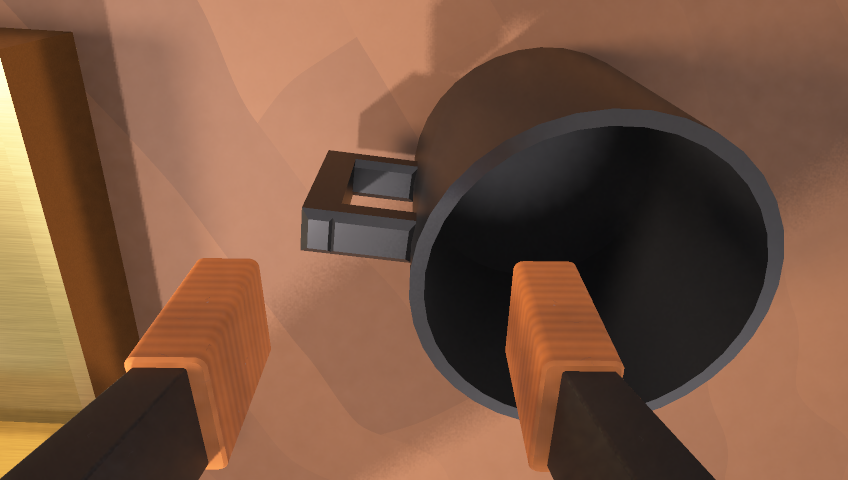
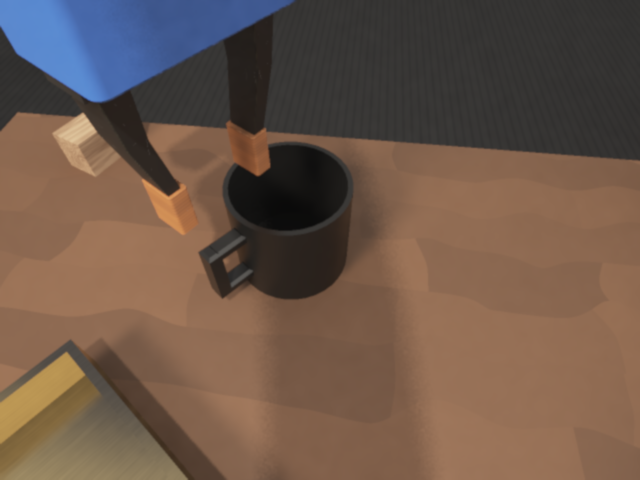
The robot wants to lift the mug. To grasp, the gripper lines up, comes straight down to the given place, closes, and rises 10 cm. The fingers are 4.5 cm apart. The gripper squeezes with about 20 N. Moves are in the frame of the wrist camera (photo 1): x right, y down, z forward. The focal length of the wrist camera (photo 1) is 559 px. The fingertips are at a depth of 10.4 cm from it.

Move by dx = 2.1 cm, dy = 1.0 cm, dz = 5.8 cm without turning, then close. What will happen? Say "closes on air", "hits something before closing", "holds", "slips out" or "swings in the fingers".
holds
